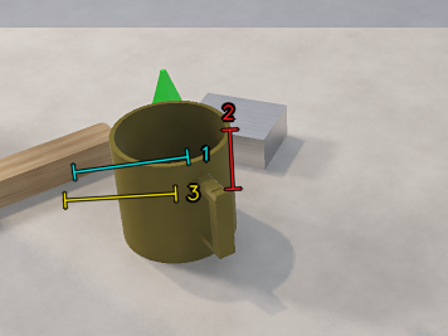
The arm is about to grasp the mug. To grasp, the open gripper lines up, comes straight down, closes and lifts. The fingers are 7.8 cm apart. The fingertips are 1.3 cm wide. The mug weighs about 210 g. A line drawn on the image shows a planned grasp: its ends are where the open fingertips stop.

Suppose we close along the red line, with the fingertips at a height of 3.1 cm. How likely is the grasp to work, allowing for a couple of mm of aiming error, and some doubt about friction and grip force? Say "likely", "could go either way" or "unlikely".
unlikely
